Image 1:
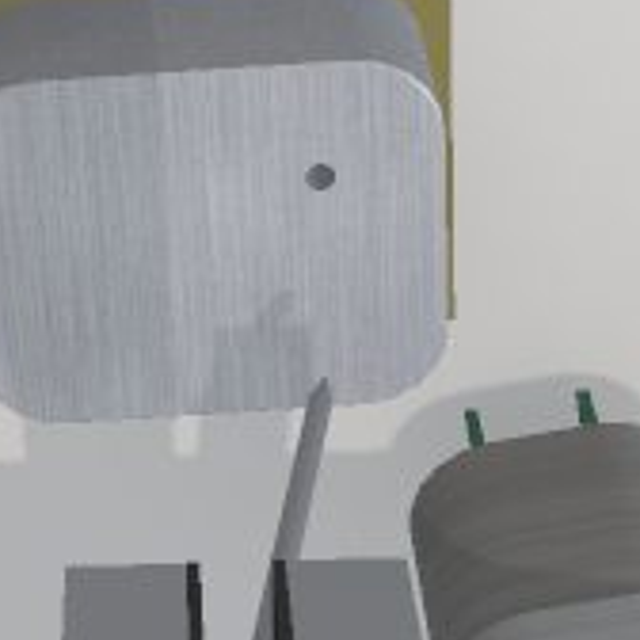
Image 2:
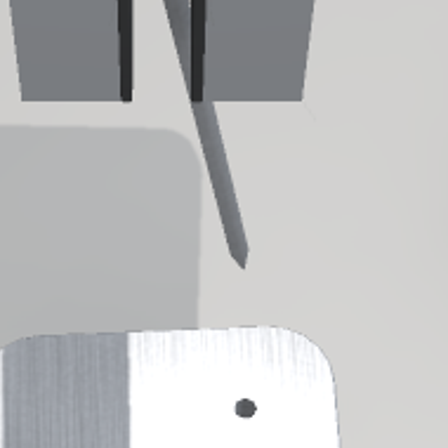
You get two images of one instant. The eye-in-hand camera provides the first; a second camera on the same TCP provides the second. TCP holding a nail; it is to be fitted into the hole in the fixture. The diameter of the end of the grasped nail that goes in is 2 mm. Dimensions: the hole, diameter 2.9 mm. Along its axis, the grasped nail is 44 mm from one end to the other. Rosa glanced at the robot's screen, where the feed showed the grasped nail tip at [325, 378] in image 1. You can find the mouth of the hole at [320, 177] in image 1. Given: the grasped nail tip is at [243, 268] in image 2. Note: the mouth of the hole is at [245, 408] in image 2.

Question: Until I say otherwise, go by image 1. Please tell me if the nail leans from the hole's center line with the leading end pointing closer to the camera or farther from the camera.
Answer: farther

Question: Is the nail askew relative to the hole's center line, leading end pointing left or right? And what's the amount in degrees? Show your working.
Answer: Leading end at [325, 378]
20 mm back along its center line: [289, 540]
If it were straight, that would be at [348, 544]
The difference has a component of 58.1 px left
At about 13.46 px/mm, that's 58.1 / 13.46 = 4.3 mm
Its tail end leans asin(4.3 / 20) = 12° that way, so its leading end points right
Answer: right, 12°

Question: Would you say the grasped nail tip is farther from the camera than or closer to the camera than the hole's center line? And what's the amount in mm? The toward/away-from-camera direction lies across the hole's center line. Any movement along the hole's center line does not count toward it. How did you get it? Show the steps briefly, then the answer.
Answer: Image 1: leading end at [325, 378], hole at [320, 177]
Image 2: leading end at [243, 268], hole at [245, 408]
Let g be the gap along the axis, d the offset away from image 1's camera, and s the offset to the right in image 1
s ≈ -2.2 mm
In image 1 it looks 16.4 mm out along the axis: 0.53 g + 0.85 d + 0.01 s = 16.4
In image 2 it looks 14.3 mm out along the axis: 0.52 g - 0.83 d + 0.21 s = 14.3
Solving: g = 29.7 mm, d = 0.8 mm
Answer: farther, 0.8 mm
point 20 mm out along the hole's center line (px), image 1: [339, 299]
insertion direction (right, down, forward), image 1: [-0.02, -0.41, 0.91]
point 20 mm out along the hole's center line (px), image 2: [256, 315]
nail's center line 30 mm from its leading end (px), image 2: [188, 48]
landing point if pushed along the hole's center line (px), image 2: [229, 415]
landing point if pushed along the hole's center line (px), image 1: [299, 186]
